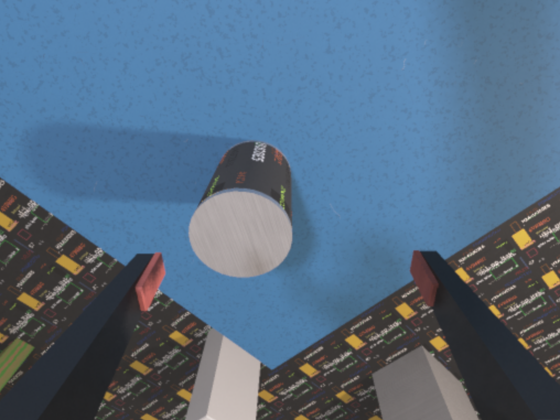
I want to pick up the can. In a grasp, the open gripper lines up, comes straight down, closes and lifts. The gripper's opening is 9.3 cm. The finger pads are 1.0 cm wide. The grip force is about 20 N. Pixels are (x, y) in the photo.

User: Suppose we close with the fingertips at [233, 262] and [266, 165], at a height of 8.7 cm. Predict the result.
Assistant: It's held firmly, and lifts cleanly.
